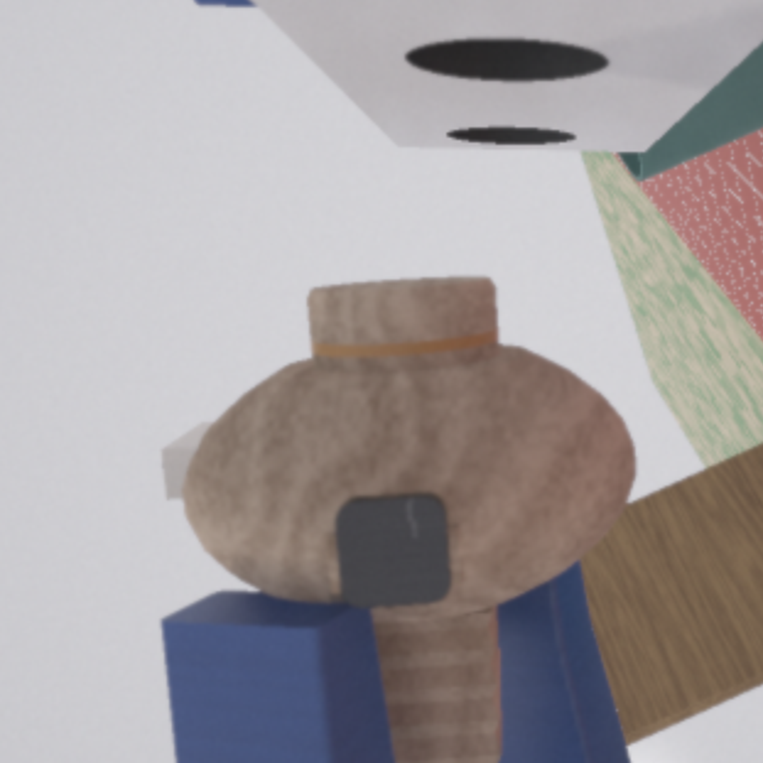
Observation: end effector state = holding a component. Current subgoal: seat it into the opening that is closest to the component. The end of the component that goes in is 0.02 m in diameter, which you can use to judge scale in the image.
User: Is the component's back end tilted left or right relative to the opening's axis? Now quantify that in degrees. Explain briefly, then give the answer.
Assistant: Leading end at (401, 282)
30 mm back along its center line: (422, 554)
If it were straight, that would be at (400, 558)
The difference has a component of 21.4 px right
At about 9.17 px/mm, that's 21.4 / 9.17 = 2.3 mm
Its back end leans asin(2.3 / 30) = 4° that way, so its leading end points left
Final answer: 4° right

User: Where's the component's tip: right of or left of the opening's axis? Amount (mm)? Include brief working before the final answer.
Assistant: Leading end at (401, 282), opening at (507, 62)
Gap along the axis ≈ 22.7 mm
Pushed straight in, it lands at (402, 64)
Its miss has a component of 104.3 px left
Scale that way ≈ 9.72 px/mm
Offset = 104.3 / 9.72 = 10.7 mm
Final answer: 10.7 mm left

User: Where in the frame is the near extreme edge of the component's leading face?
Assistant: (396, 287)

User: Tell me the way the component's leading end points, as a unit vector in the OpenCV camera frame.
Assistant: [-0.06, -0.99, -0.13]

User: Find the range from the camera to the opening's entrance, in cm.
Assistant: 10.3 cm

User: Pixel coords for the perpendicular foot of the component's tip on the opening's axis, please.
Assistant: (504, 284)
